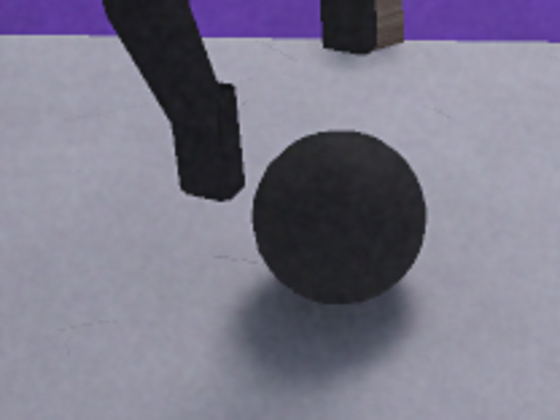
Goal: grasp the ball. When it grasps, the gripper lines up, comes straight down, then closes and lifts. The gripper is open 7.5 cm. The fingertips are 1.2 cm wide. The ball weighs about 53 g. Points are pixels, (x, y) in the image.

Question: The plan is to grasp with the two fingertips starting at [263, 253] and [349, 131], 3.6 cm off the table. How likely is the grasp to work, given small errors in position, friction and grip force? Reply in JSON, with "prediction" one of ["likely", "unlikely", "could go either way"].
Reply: {"prediction": "could go either way"}
